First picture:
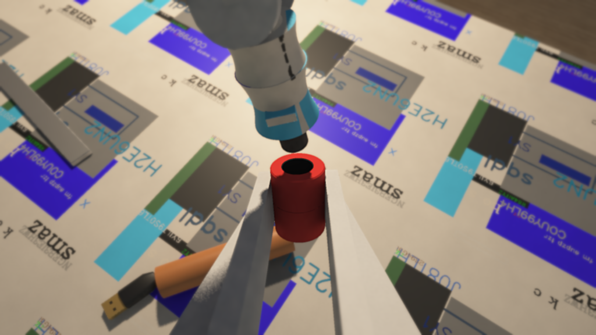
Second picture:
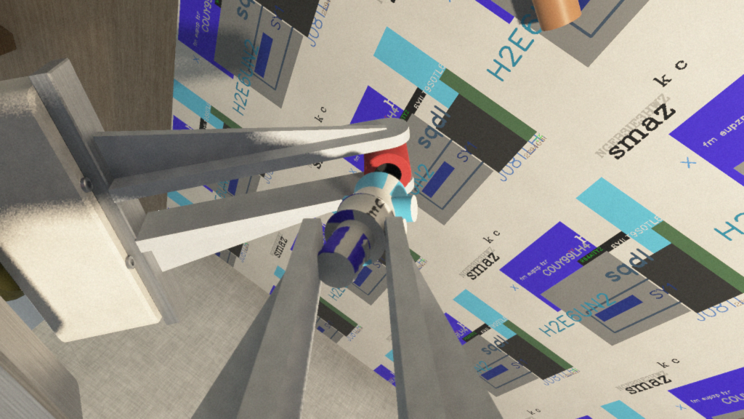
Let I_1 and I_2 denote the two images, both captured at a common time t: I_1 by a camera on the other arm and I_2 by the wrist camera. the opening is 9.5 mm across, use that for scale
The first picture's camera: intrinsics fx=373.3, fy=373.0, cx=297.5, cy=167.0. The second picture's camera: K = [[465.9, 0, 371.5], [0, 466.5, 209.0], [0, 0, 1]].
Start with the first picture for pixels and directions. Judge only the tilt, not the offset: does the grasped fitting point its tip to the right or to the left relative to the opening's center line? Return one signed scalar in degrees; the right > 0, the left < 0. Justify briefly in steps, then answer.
Tip at [294, 143]
30 mm back along its center line: [266, 54]
If it were straight, that would be at [289, 38]
The difference has a component of 22.8 px to the left
At about 4.09 px/mm, that's 22.8 / 4.09 = 5.6 mm
Its rear end leans asin(5.6 / 30) = 11° that way, so its tip points to the right
Answer: +11
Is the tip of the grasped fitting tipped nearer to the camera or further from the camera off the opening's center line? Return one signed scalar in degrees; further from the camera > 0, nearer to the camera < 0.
+16
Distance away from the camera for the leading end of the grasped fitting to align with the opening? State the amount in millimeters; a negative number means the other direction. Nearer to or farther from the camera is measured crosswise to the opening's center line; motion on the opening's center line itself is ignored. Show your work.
The first picture: tip at [294, 143], opening at [297, 166]
The second picture: tip at [388, 185], opening at [387, 175]
Let g be the gap along the axis, d the offset away from the first picture's camera, and s the offset to the right in the first picture
s ≈ -0.4 mm
In the first picture it looks 6.7 mm out along the axis: 0.85 g + 0.52 d = 6.7
In the second picture it looks -0.1 mm across the axis (right is positive): 1.0 d + 0.07 s = -0.1
Solving: g = 7.9 mm, d = -0.1 mm
Answer: +0.1
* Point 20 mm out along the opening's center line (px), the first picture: [294, 104]
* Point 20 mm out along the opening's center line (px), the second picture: [390, 206]
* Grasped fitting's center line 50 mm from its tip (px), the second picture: [338, 262]
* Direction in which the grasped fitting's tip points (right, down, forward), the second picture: [0.28, -0.43, 0.86]
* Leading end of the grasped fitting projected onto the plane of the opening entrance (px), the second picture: [387, 174]
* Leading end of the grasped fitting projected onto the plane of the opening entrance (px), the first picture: [296, 166]
